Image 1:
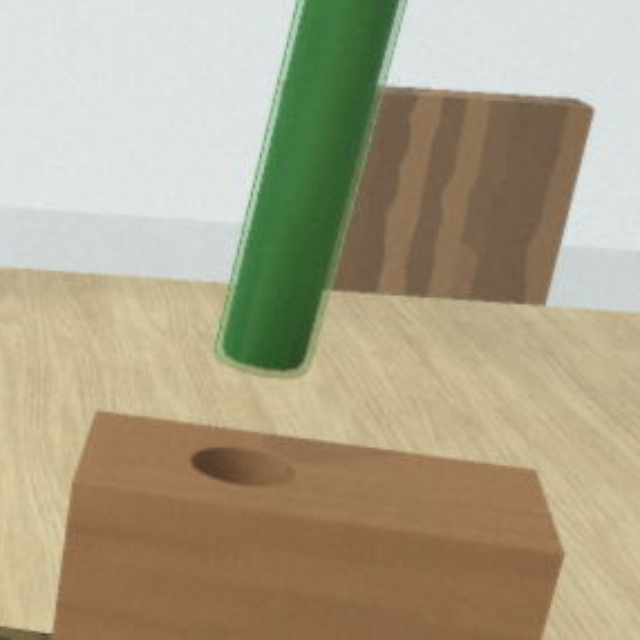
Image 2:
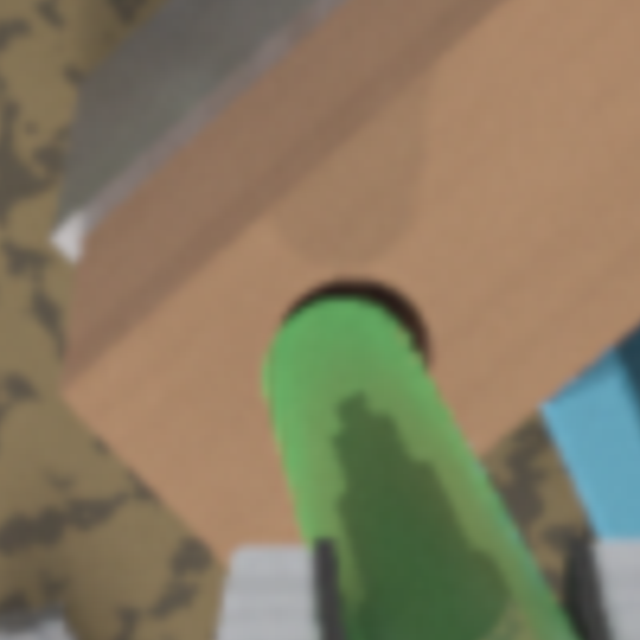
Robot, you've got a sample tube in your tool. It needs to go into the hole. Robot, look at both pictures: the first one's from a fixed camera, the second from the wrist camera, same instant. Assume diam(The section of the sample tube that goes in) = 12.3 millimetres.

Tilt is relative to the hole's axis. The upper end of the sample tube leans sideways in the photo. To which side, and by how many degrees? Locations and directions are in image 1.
Right, 4°

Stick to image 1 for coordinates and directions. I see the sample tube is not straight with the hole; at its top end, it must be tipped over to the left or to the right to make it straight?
It must be tipped to the left.

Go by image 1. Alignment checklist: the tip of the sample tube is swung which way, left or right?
left

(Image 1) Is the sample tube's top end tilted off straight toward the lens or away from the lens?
Away from the lens, 2 degrees.

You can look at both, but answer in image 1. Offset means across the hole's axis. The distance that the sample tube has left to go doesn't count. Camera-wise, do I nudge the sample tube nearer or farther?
nearer

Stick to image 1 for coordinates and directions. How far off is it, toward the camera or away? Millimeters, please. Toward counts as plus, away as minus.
-2.9 mm
